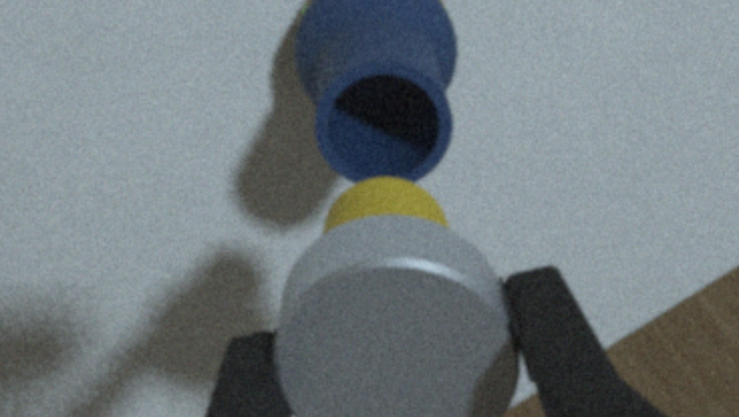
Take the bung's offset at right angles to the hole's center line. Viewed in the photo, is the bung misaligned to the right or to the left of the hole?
Left

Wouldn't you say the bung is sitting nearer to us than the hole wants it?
No
